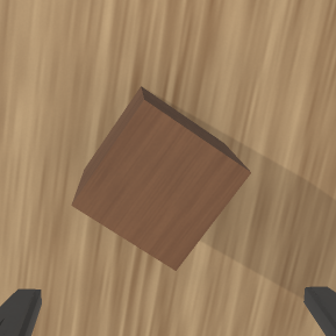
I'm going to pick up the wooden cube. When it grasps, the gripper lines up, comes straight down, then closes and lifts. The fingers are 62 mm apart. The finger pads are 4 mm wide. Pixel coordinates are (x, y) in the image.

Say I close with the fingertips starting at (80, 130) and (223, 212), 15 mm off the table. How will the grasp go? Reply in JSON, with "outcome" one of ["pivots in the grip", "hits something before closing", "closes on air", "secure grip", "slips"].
{"outcome": "secure grip"}
